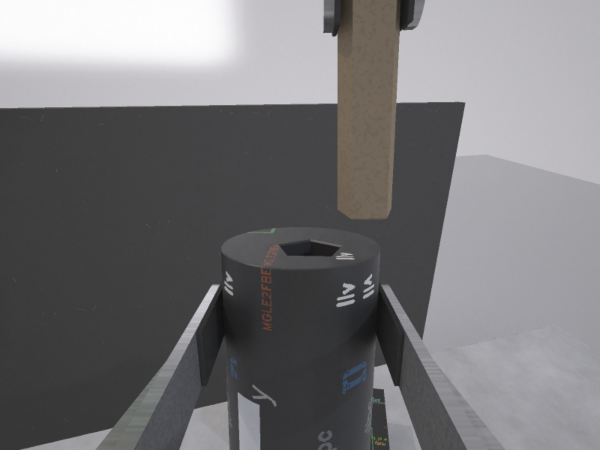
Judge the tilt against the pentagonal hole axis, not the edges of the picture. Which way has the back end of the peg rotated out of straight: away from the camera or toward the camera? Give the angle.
Toward the camera, 7°

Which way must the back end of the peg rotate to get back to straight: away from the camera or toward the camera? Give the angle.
Away from the camera, 7°

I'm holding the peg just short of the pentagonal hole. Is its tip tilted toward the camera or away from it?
Away from the camera.

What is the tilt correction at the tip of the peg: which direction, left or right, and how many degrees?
Left, 2°

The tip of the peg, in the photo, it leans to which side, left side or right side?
right

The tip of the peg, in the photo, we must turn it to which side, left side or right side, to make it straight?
left

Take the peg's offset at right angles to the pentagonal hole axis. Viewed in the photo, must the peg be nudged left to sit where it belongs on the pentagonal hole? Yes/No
Yes
